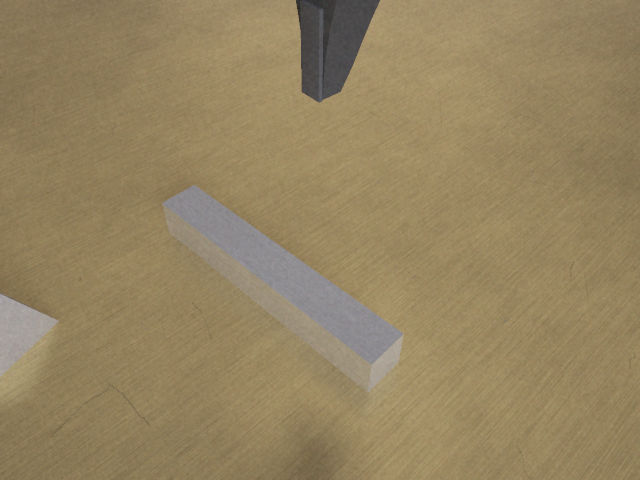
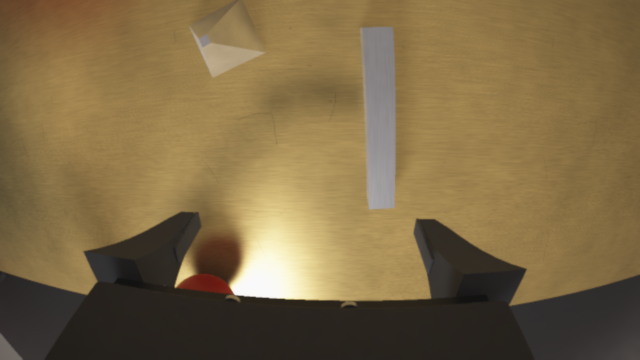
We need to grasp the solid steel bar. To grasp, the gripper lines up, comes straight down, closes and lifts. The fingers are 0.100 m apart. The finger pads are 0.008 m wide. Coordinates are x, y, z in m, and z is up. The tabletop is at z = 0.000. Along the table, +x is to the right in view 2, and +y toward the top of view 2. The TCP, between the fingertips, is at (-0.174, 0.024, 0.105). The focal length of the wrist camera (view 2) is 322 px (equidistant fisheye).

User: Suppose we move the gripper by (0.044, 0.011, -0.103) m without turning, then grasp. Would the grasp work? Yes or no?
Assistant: Yes

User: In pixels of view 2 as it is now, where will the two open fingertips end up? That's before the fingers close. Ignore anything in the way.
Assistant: (306, 129) and (440, 134)

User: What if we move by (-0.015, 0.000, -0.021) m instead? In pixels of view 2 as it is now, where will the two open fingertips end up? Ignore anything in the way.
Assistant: (187, 196) and (376, 202)

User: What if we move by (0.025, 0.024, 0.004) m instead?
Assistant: (242, 179) and (479, 184)
